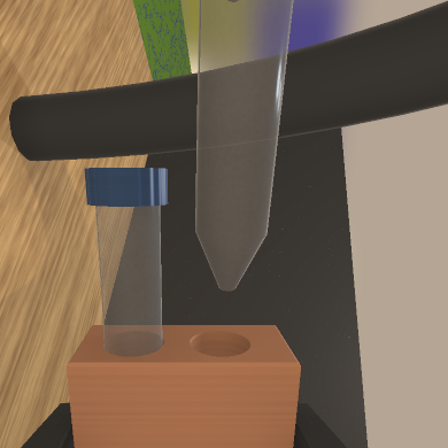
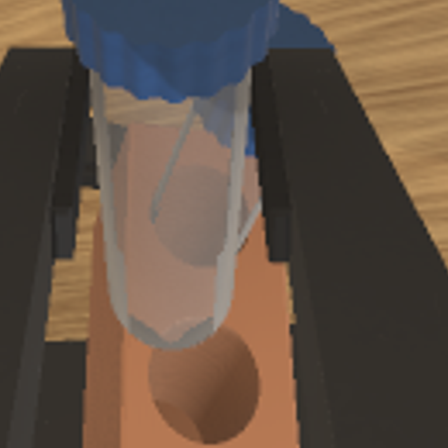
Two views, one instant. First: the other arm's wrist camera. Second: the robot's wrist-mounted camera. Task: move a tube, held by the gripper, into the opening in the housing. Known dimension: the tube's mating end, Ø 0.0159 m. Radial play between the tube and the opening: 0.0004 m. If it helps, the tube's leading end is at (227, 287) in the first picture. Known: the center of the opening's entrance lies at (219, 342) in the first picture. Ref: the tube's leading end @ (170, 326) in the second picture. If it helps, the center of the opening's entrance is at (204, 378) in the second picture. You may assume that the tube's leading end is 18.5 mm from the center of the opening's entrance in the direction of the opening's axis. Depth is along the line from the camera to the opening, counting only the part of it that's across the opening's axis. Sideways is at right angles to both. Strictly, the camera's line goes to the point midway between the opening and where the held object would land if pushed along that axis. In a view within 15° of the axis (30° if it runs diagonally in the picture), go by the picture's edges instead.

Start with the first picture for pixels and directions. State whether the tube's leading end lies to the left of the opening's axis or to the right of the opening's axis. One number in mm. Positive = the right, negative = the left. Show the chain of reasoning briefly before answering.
Leading end at (227, 287), opening at (219, 342)
Gap along the axis ≈ 18.5 mm
Pushed straight in, it lands at (224, 357)
Its miss has a component of 5.3 px to the right
Scale that way ≈ 3.79 px/mm
Offset = 5.3 / 3.79 = 1.4 mm
Answer: 1.4
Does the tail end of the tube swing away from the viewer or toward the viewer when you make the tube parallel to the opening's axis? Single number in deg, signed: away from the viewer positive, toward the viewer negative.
11
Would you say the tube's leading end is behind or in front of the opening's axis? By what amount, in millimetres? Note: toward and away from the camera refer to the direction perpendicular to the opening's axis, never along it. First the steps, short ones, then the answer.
The first picture: leading end at (227, 287), opening at (219, 342)
The second picture: leading end at (170, 326), opening at (204, 378)
Let g be the gap along the axis, d the offset away from the first picture's camera, and s the offset to the right in the first picture
s ≈ 1.4 mm
In the first picture it looks 13.2 mm out along the axis: 0.91 g + 0.42 d = 13.2
In the second picture it looks -7.0 mm across the axis (right is positive): 0.89 d + 0.46 s = -7.0
Solving: g = 18.5 mm, d = -8.6 mm
Answer: in front, 8.6 mm
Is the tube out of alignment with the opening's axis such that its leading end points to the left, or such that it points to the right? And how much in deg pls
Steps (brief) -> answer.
Leading end at (227, 287)
50 mm back along its center line: (243, 36)
If it were straight, that would be at (235, 49)
The difference has a component of 6.5 px to the right
At about 5.34 px/mm, that's 6.5 / 5.34 = 1.2 mm
Its tail end leans asin(1.2 / 50) = 1° that way, so its leading end points to the left
Answer: left, 1°
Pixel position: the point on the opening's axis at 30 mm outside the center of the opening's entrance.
(223, 234)
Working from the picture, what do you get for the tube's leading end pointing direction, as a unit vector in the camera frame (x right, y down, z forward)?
[0.00, 0.89, 0.46]
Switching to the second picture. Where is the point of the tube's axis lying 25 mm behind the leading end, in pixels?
(170, 243)
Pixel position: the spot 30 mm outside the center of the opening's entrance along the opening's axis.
(254, 294)
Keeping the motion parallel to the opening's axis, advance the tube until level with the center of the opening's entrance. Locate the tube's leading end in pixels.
(145, 375)
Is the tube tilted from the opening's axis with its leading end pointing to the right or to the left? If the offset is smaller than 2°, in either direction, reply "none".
right
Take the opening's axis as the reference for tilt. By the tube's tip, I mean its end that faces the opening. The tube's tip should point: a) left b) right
a
